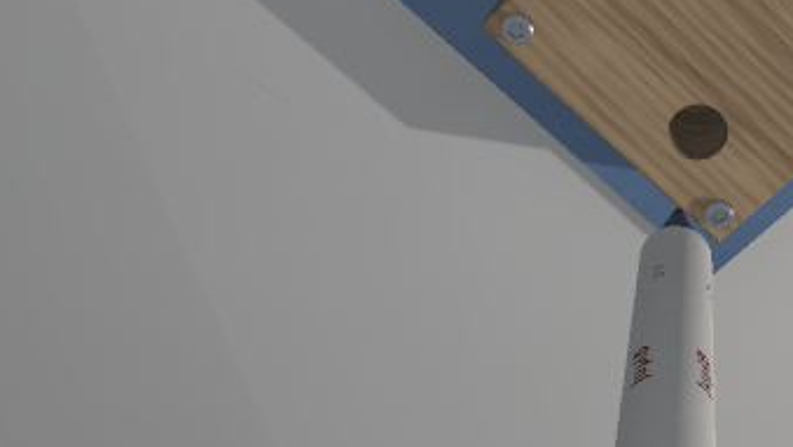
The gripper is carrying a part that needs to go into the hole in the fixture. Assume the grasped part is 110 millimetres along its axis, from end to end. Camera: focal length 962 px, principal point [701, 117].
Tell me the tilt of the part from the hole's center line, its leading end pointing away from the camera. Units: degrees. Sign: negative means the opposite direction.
3
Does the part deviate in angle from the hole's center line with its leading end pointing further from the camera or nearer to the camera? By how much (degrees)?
3 degrees further
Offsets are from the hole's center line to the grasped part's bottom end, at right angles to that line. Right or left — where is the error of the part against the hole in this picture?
Left
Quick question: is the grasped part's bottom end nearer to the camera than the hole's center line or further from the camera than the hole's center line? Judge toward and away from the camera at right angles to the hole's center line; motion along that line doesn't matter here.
further
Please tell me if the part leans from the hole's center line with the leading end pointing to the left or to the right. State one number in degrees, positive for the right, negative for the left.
1
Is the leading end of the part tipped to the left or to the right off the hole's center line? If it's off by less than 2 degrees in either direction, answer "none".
none
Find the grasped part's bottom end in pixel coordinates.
[678, 210]
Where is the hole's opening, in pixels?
[697, 132]
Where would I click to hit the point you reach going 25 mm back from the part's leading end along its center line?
[674, 275]
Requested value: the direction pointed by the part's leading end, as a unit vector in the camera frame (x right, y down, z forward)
[0.00, -0.33, 0.94]
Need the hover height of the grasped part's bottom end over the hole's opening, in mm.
26.8
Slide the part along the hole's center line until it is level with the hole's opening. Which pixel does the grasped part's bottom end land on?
[678, 152]
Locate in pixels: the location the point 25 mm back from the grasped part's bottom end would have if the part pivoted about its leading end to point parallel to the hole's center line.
[678, 281]
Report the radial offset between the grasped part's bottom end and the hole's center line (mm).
6.2
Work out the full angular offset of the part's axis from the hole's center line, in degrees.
3
